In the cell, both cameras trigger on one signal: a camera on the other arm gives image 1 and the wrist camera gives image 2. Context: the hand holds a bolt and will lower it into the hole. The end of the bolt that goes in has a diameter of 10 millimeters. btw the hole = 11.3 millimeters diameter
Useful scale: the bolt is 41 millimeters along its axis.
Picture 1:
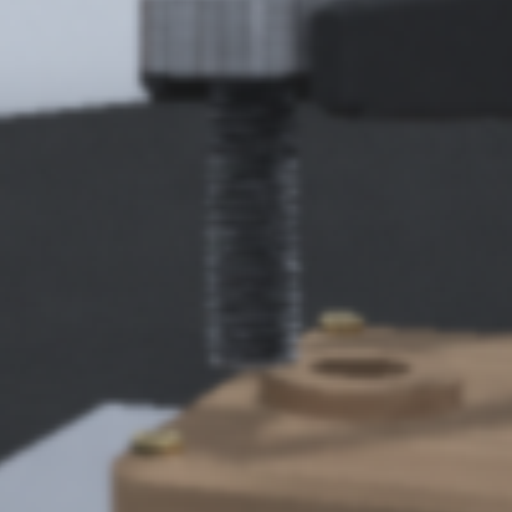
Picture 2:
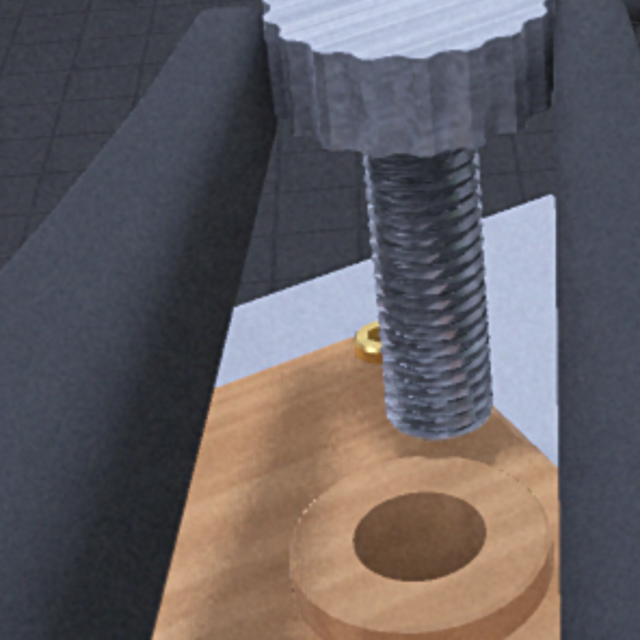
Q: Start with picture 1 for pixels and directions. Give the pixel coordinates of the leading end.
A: [253, 361]

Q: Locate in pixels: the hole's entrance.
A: [359, 367]

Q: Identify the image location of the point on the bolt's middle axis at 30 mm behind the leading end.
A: [252, 90]

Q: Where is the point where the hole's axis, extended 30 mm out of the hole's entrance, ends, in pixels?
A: [360, 102]

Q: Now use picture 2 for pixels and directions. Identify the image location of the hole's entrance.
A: [419, 535]

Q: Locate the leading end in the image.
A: [440, 410]

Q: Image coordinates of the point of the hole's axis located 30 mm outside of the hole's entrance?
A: [394, 229]

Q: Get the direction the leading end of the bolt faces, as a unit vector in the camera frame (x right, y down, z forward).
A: [0.04, 0.91, 0.41]

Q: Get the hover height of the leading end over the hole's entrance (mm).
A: 2 mm

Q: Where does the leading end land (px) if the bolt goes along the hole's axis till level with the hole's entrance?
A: [441, 430]

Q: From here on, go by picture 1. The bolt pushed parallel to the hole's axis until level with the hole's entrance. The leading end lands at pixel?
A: [253, 382]

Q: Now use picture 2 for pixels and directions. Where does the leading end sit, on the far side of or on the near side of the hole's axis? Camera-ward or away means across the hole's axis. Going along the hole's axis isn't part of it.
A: far side

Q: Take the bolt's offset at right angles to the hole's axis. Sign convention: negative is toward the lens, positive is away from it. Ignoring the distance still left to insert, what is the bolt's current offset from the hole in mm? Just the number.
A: 14

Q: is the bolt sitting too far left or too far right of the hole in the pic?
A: too far right

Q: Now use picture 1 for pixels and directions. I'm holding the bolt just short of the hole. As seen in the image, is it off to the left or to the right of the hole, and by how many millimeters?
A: To the left, 11 mm

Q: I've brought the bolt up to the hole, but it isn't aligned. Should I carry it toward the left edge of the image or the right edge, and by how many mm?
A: The right edge, 11 mm
